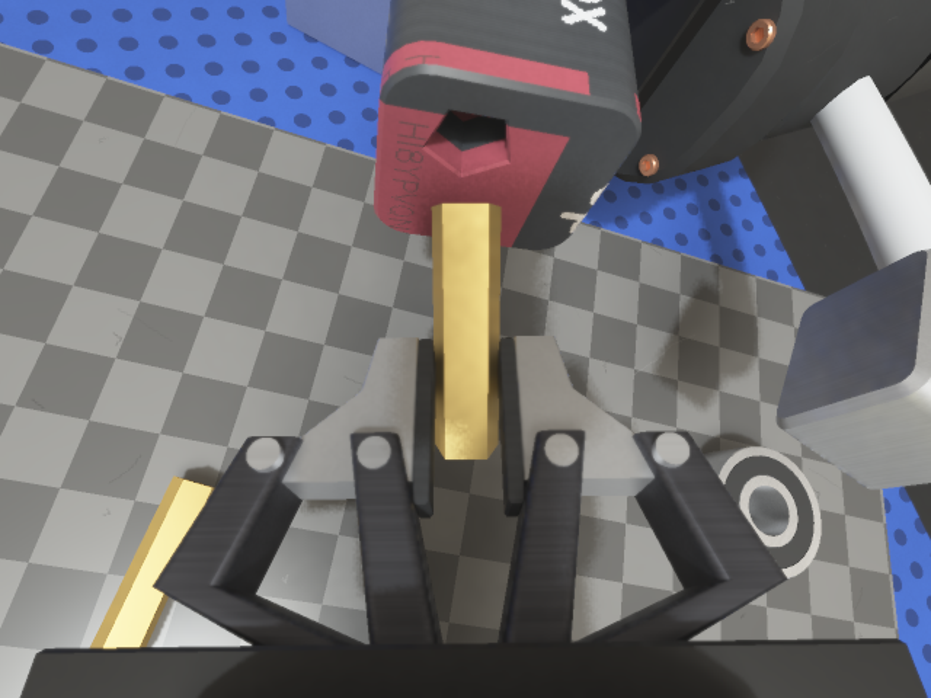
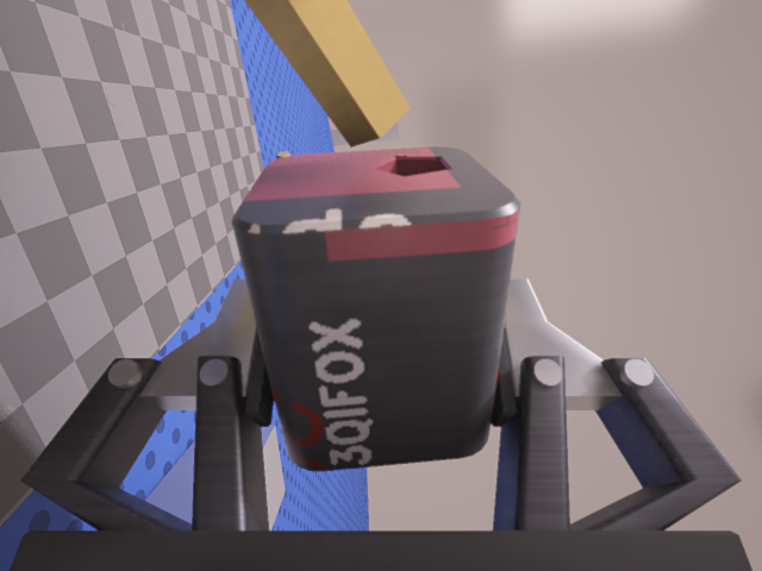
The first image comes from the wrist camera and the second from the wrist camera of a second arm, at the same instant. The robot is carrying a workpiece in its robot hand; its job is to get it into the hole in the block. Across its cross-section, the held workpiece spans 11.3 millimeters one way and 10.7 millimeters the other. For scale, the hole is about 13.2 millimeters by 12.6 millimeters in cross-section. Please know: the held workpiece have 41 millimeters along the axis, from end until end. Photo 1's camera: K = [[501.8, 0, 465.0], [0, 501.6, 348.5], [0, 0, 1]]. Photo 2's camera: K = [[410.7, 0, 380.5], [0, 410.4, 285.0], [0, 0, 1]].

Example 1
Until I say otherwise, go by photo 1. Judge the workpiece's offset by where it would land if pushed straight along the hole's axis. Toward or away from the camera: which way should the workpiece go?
Toward the camera
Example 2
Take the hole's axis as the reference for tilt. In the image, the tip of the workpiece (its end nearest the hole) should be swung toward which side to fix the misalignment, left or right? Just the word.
right
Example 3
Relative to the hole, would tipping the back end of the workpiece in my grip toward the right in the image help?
No
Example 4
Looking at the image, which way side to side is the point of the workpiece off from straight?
Left
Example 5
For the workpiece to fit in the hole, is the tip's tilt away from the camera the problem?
No
